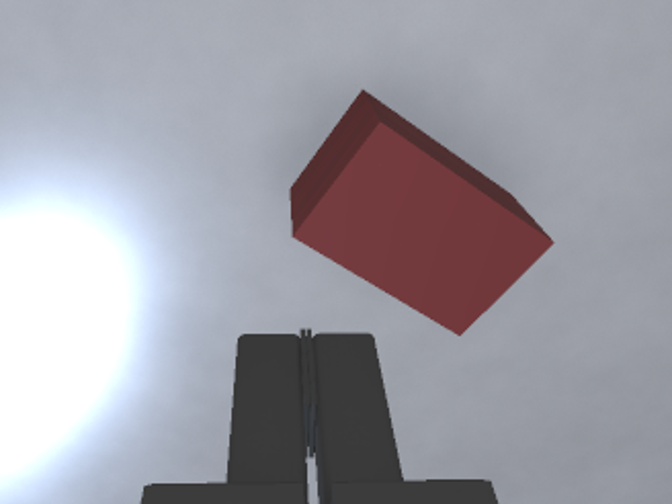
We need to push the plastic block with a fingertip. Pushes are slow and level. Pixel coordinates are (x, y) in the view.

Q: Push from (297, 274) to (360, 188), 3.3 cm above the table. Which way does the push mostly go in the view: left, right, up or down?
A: up

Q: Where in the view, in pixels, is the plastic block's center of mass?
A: (411, 213)

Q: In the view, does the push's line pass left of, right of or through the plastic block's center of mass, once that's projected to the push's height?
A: Left of it

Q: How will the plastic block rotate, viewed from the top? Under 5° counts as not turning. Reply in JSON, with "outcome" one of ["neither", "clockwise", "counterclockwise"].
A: {"outcome": "clockwise"}
